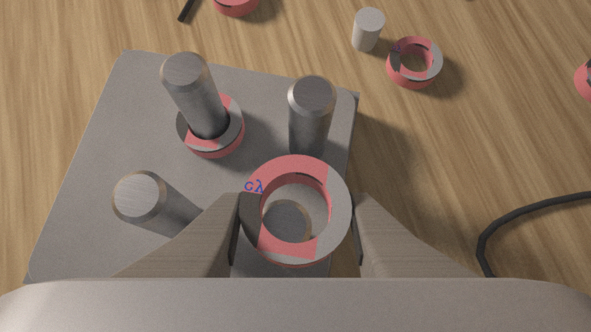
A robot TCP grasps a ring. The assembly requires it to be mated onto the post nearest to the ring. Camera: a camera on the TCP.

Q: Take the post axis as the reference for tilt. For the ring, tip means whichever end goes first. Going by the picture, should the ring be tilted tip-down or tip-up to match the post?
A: tip-up
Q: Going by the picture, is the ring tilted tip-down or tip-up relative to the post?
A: tip-down
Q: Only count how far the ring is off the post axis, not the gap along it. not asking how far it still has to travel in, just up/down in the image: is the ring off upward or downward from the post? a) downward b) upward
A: b
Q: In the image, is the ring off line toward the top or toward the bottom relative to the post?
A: Toward the top
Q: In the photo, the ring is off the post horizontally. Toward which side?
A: The right side
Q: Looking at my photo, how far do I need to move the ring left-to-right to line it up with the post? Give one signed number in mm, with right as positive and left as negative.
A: -4.0 mm
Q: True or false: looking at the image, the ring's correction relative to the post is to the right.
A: False
